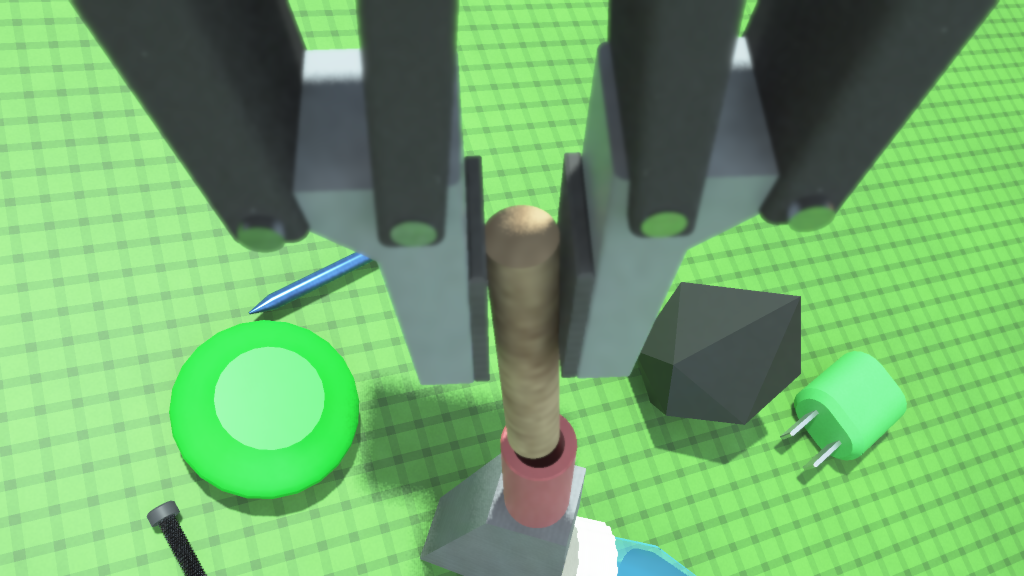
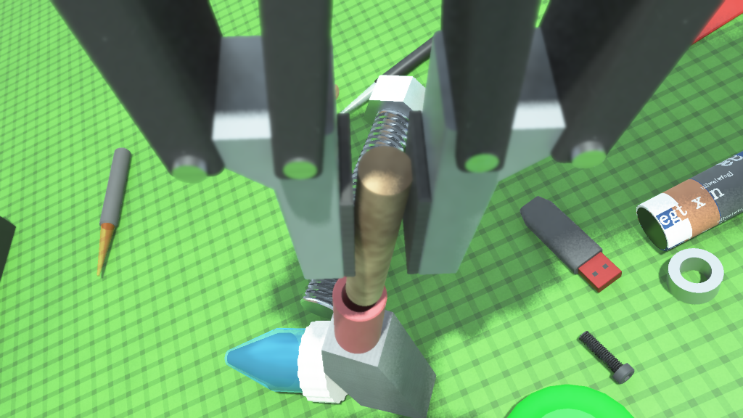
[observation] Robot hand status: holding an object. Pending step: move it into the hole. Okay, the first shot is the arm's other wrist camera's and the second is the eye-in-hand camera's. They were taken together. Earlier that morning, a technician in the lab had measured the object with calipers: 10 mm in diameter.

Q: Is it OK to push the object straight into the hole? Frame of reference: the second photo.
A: No. Move the object 1.1 mm left. Then push it straight in.
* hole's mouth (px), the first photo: (538, 443)
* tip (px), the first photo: (533, 433)
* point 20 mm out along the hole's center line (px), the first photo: (540, 402)
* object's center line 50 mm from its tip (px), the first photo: (524, 294)
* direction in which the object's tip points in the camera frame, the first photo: [0.05, 0.53, 0.85]
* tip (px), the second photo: (364, 287)
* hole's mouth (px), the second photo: (359, 294)
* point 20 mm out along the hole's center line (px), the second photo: (361, 266)
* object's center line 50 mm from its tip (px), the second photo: (379, 205)
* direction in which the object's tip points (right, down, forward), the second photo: [-0.07, 0.43, 0.90]
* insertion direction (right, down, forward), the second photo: [-0.04, 0.46, 0.89]
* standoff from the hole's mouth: 5.2 mm
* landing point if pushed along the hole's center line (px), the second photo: (363, 294)
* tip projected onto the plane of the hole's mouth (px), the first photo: (533, 443)
